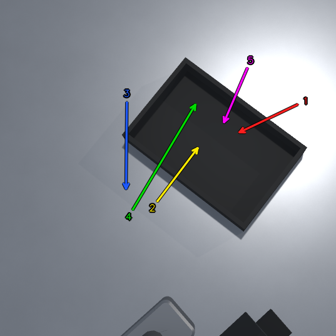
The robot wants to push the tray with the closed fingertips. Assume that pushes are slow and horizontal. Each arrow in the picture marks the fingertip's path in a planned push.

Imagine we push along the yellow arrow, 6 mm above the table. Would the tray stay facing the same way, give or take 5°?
No.
